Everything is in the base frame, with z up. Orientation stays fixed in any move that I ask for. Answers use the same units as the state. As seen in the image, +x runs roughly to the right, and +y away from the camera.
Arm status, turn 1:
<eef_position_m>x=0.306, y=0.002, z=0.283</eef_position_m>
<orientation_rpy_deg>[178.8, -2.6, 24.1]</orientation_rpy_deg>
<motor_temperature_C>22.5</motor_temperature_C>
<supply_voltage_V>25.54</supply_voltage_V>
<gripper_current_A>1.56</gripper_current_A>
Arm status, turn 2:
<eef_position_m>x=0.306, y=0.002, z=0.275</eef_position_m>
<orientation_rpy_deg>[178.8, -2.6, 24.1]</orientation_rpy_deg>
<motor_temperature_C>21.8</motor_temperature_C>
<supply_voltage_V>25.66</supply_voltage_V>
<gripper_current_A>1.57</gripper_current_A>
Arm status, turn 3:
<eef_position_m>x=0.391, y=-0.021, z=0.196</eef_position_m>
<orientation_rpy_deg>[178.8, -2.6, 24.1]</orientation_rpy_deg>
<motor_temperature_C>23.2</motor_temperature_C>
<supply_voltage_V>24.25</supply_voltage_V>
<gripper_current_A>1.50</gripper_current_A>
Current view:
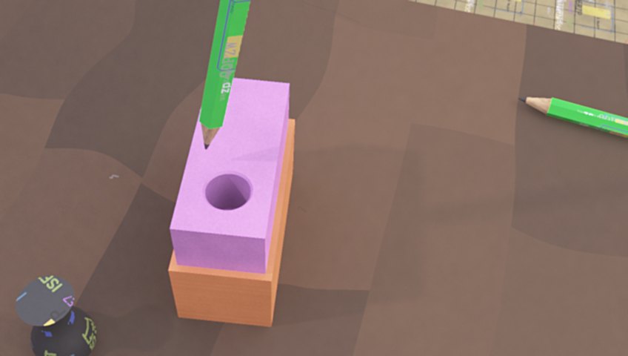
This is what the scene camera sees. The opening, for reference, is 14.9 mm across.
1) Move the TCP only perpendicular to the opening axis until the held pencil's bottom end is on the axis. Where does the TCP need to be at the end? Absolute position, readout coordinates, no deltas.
x=0.398, y=-0.033, z=0.196
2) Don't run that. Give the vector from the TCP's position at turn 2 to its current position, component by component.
x=0.085, y=-0.023, z=-0.079
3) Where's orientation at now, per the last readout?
[178.8, -2.6, 24.1]
